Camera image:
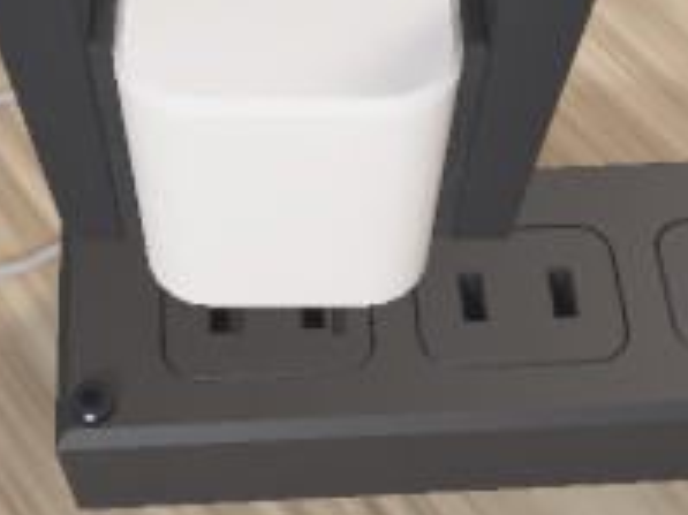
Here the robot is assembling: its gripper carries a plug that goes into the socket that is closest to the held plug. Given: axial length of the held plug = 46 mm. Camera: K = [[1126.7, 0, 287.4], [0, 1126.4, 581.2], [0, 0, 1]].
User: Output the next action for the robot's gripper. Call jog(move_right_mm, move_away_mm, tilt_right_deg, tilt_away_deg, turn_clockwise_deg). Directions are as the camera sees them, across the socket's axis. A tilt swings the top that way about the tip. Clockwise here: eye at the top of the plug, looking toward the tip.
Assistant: jog(-2.9, 10.7, 0, 0, -3)

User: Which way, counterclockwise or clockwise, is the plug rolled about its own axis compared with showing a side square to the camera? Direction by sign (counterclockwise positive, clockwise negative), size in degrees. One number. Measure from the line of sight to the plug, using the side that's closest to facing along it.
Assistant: 0
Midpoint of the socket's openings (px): (266, 305)
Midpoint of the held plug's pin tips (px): (287, 316)
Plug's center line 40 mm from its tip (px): (287, 59)
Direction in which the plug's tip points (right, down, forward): [0.00, 0.38, 0.93]
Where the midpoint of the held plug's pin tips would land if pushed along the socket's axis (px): (287, 371)
